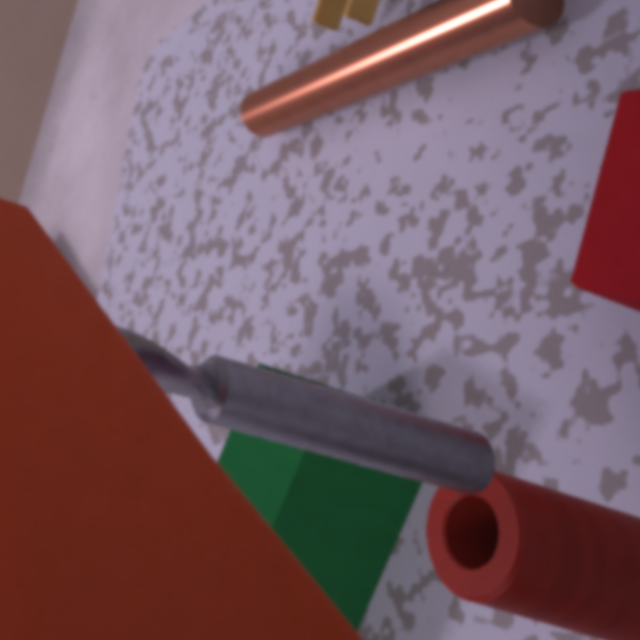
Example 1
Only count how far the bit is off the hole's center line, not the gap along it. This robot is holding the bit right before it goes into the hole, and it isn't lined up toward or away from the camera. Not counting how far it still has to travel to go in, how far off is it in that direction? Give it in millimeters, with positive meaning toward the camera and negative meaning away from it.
+5.1 mm

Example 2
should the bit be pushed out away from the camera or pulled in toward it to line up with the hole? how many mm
pushed out away from the camera, 5.1 mm

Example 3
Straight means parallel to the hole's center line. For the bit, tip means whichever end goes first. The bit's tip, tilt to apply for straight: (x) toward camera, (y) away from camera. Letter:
x

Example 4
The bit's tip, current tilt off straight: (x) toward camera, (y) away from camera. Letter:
y

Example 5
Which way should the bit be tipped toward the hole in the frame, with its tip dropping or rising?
dropping

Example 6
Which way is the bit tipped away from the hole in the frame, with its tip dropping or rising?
rising

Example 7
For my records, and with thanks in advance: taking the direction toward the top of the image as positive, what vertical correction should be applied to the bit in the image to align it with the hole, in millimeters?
-6.3 mm

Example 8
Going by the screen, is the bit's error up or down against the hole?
The error is up on the screen.

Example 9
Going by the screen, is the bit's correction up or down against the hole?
The correction is down on the screen.
